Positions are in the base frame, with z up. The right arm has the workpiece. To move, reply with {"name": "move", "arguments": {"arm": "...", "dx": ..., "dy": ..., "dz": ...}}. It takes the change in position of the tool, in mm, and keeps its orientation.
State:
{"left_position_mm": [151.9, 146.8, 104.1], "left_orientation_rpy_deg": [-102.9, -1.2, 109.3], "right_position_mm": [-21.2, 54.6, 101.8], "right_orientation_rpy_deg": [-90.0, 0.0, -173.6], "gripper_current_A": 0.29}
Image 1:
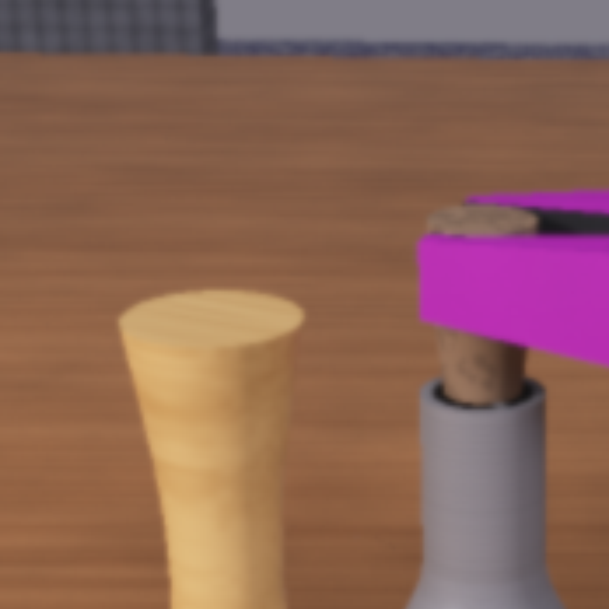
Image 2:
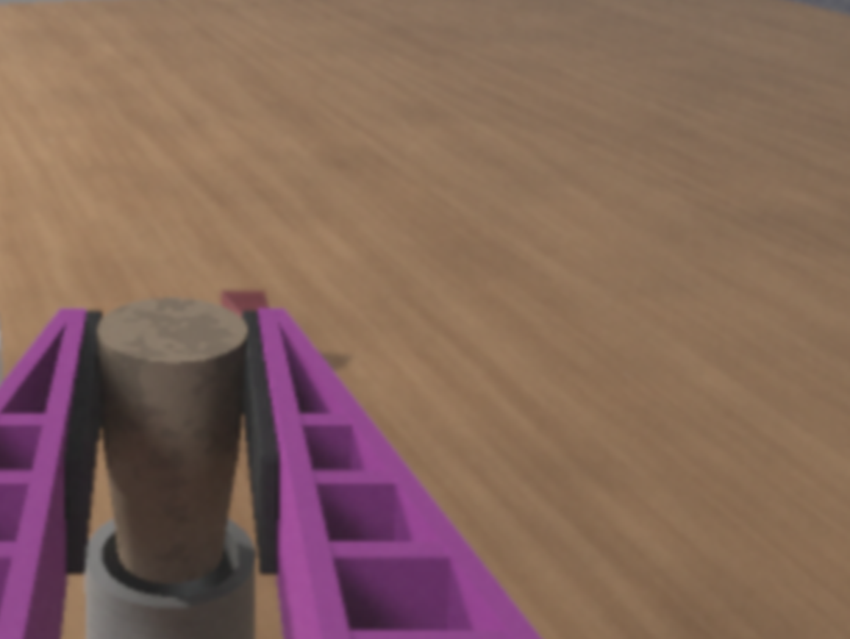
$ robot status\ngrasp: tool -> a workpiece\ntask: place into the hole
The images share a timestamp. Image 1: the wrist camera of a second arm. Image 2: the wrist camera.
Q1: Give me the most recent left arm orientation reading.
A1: [-102.9, -1.2, 109.3]
